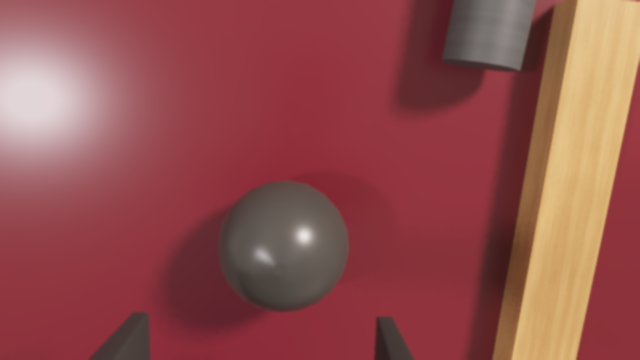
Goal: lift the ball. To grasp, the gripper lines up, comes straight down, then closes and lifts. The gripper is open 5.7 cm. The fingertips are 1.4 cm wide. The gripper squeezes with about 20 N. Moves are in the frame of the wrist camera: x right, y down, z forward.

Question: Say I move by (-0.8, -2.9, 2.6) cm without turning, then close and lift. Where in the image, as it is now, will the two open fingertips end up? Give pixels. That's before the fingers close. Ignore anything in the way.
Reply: (154, 215) and (340, 220)

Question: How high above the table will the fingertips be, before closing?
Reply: 4.1 cm

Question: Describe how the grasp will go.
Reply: It slips out as the fingers close.
